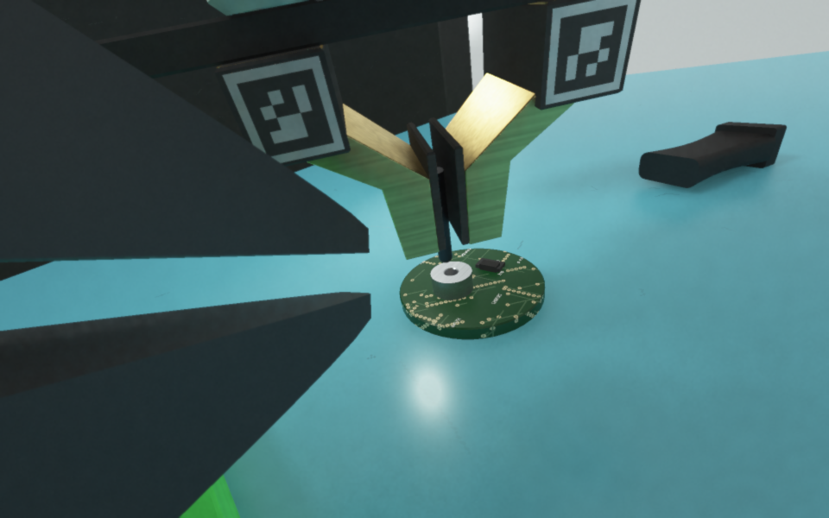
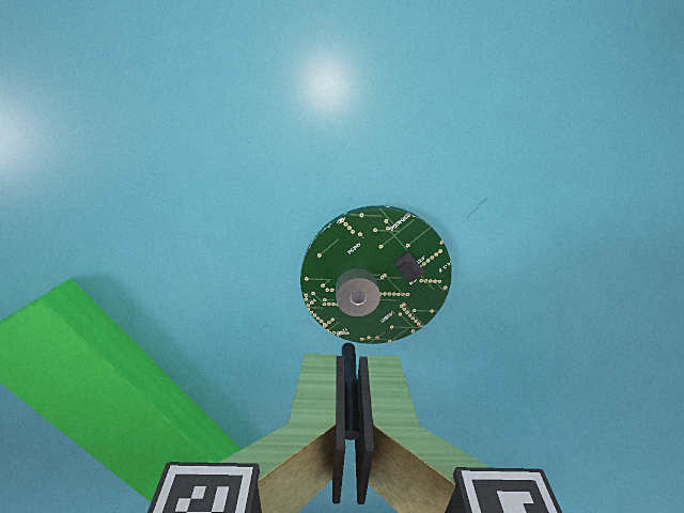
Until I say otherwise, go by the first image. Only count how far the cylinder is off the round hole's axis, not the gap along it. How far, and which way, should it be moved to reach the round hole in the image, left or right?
1.2 mm right

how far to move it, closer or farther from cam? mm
farther, 11.0 mm

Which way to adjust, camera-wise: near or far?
Far.

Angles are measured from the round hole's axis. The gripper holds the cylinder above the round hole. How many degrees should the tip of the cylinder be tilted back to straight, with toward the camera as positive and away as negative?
+9.3°

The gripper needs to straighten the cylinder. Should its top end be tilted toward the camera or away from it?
away
